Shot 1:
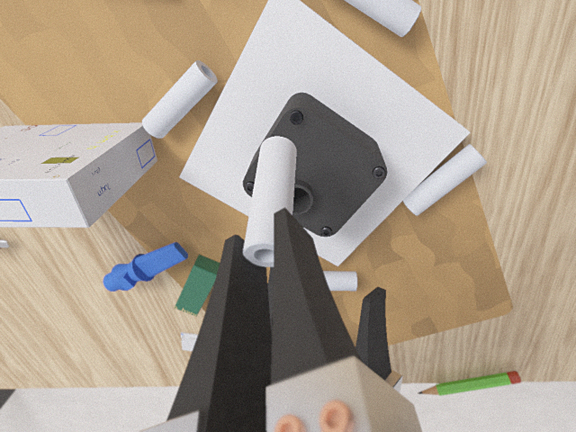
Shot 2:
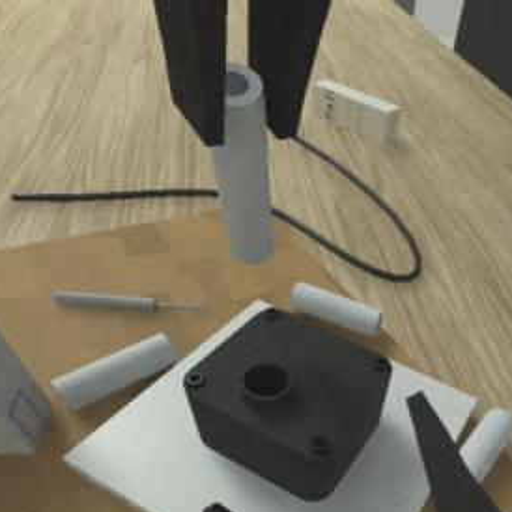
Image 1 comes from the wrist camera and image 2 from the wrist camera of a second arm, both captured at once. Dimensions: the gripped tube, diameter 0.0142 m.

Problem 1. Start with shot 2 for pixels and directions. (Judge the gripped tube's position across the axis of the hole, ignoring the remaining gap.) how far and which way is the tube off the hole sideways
1 mm left
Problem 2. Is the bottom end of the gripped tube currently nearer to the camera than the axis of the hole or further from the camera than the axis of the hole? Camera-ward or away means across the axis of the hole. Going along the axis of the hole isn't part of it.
further
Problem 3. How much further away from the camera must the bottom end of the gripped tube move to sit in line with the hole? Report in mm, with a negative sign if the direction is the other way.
-37
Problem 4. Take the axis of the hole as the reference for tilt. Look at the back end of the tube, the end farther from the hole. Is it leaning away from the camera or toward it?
Toward it
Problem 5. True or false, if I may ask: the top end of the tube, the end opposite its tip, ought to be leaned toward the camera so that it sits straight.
False
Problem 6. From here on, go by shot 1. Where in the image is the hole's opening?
[295, 200]
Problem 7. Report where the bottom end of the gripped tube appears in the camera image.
[278, 150]
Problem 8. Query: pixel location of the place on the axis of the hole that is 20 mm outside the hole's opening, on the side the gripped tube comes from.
[292, 222]
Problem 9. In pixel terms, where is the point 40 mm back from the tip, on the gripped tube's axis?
[268, 234]
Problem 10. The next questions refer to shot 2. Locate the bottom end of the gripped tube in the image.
[251, 246]
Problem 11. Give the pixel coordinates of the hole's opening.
[266, 379]
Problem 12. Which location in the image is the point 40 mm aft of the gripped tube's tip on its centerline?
[235, 120]
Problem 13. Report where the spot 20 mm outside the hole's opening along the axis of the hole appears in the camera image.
[262, 330]
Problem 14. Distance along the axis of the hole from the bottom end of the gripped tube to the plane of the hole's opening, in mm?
24 mm
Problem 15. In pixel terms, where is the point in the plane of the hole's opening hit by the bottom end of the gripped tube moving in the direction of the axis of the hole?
[257, 309]
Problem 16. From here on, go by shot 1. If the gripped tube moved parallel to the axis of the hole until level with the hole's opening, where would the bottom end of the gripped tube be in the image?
[284, 130]
